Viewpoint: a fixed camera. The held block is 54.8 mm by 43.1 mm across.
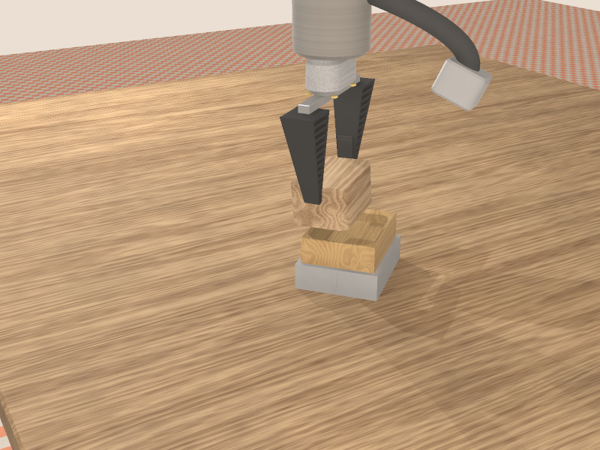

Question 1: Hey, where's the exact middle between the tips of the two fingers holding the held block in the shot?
x=330, y=187

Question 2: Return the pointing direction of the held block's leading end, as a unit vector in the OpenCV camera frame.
[0.08, 0.89, 0.45]

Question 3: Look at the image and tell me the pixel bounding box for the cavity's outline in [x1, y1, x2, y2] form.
[307, 206, 390, 245]

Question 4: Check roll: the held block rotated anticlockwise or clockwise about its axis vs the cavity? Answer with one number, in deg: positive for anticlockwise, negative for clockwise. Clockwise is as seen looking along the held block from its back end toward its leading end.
-5

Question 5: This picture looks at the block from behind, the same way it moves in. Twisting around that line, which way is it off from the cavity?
Clockwise.

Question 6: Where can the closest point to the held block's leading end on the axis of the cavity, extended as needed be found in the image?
x=350, y=209

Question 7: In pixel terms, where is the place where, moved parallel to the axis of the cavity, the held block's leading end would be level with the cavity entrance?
x=333, y=226

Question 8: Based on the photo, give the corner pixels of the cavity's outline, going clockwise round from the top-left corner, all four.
x=331, y=206, x=390, y=213, x=371, y=245, x=307, y=236

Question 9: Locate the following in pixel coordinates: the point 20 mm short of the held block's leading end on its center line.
x=332, y=187

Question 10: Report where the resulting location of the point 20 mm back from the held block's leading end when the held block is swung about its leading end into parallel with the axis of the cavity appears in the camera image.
x=333, y=186

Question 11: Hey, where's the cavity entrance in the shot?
x=350, y=224

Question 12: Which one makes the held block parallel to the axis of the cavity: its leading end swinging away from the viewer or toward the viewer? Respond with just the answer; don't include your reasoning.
toward

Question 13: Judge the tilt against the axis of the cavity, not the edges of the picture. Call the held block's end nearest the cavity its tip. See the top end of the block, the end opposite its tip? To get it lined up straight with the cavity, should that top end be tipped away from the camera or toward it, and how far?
Away from the camera, 3 degrees.

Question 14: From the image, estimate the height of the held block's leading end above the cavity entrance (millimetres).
12

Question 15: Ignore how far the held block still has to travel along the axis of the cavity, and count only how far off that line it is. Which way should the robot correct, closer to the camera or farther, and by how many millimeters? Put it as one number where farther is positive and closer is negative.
+5 mm

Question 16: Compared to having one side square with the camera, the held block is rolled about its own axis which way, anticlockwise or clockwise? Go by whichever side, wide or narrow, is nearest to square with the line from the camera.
clockwise

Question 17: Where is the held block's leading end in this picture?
x=333, y=211
